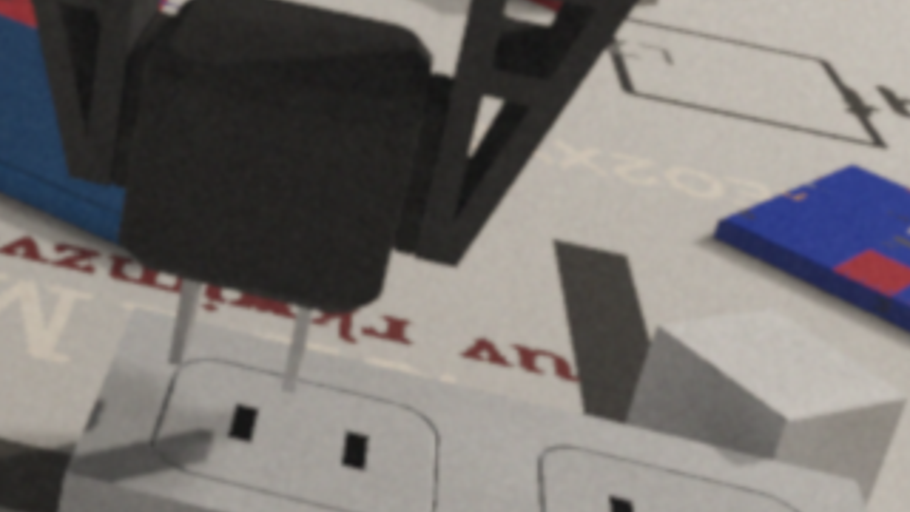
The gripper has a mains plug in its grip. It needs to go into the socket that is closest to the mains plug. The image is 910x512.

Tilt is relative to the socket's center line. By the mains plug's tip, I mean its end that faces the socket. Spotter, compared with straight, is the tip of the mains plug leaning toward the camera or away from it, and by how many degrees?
Away from the camera, 2°
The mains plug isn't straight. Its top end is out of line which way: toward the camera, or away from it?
toward
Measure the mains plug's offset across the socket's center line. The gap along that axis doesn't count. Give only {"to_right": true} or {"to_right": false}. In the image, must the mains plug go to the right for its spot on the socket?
{"to_right": true}
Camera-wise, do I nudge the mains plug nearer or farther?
nearer
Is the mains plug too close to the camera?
No.
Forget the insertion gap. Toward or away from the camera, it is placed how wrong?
Too far away from the camera
